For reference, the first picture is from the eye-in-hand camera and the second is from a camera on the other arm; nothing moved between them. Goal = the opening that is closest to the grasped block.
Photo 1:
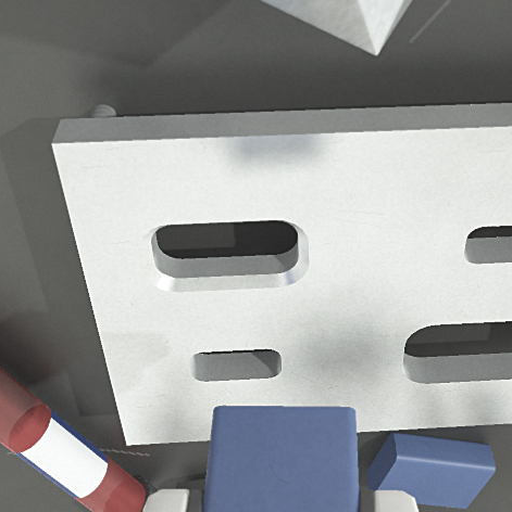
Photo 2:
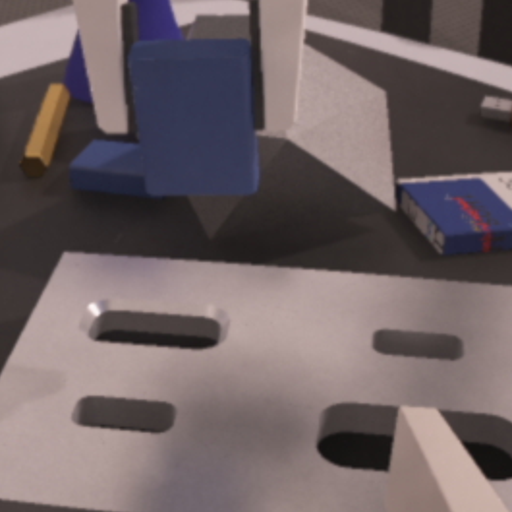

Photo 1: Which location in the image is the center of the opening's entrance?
(225, 257)
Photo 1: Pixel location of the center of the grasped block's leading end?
(284, 418)
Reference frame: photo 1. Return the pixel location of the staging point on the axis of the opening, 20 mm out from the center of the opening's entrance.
(221, 339)
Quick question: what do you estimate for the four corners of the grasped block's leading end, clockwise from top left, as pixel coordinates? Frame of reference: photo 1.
(212, 405), (356, 406), (354, 430), (216, 429)
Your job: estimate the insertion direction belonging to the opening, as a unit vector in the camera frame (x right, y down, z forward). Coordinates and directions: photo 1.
[-0.06, -0.56, 0.83]
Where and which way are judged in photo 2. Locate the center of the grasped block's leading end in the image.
(202, 183)
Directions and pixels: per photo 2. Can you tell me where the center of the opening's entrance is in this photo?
(154, 322)
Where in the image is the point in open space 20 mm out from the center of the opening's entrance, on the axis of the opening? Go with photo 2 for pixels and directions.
(153, 243)
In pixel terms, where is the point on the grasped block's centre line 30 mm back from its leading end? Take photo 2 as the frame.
(189, 52)
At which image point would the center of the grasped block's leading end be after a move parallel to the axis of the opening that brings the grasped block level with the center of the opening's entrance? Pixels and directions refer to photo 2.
(201, 329)
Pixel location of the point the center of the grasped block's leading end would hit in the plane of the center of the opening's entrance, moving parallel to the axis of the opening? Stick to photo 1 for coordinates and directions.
(279, 258)
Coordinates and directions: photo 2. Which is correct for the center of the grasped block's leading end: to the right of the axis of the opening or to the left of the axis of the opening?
Right
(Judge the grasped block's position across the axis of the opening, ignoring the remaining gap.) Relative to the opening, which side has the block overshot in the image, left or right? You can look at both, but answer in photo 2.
Right
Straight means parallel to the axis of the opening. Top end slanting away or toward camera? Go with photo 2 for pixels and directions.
toward
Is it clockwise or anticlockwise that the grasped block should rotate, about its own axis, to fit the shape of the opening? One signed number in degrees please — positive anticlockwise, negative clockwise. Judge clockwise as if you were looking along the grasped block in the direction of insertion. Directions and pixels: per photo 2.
0
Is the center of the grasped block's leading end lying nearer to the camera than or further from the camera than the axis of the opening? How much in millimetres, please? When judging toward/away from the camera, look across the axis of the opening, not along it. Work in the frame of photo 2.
Nearer, 2.7 mm
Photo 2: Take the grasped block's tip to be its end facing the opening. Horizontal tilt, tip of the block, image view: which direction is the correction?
Left
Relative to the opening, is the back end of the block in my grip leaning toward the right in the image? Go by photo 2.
No
